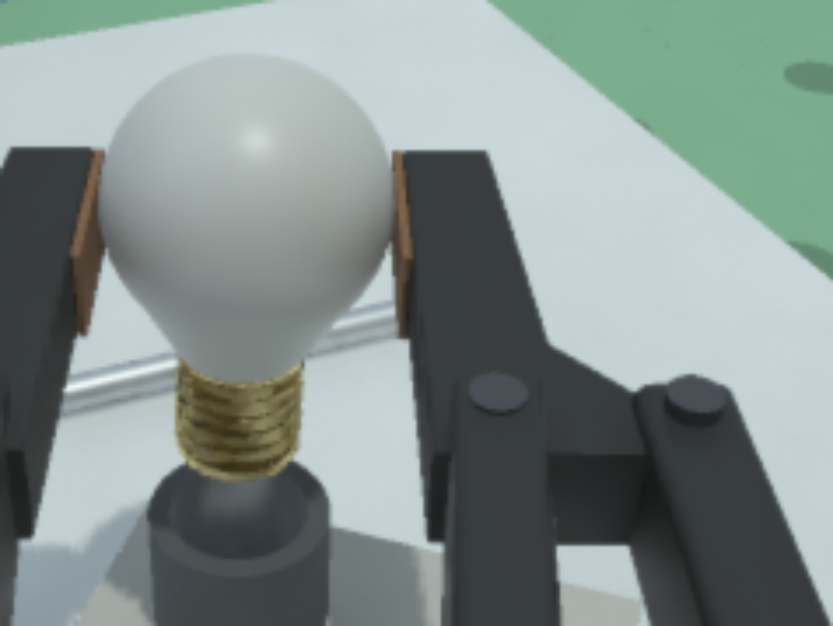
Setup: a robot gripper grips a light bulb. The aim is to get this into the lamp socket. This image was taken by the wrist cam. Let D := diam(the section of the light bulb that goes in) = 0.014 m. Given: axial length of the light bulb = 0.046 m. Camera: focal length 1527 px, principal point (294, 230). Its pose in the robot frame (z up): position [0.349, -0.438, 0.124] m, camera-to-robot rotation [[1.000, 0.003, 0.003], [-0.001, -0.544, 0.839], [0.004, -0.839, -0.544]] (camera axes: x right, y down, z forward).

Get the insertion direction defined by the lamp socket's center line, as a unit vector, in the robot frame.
[0.00, 0.00, -1.00]
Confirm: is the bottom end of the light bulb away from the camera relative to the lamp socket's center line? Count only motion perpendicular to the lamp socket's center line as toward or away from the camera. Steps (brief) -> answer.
Leading end at (237, 442), lamp socket at (239, 509)
Gap along the axis ≈ 6.4 mm
Pushed straight in, it lands at (238, 485)
Its miss has a component of 24.3 px away from the camera
Scale that way ≈ 6.18 px/mm
Offset = 24.3 / 6.18 = 3.9 mm
Final answer: yes
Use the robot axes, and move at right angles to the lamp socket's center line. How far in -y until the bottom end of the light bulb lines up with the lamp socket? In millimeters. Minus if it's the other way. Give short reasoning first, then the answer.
Move right ≈ 0.1 mm, along [1.00, 0.04, 0.00]
Move away from the camera ≈ -3.9 mm, along [-0.04, 1.00, 0.00]
y: 0.1 × 0.04 + -3.9 × 1.0 = -3.9 mm
Final answer: 3.9
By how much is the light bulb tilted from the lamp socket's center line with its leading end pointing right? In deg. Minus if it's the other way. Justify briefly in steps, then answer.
Leading end at (237, 442)
30 mm back along its center line: (246, 213)
If it were straight, that would be at (232, 212)
The difference has a component of 14.4 px right
At about 10.04 px/mm, that's 14.4 / 10.04 = 1.4 mm
Its tail end leans asin(1.4 / 30) = 3° that way, so its leading end points left
Final answer: -3
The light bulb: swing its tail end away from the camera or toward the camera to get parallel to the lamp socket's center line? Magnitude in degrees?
0°
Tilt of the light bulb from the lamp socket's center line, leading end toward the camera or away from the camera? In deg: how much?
0°
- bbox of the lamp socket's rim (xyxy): [170, 463, 308, 559]
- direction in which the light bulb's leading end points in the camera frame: [-0.05, 0.83, 0.55]
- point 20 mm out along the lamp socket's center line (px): (236, 366)
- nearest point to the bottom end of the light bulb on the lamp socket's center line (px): (238, 466)
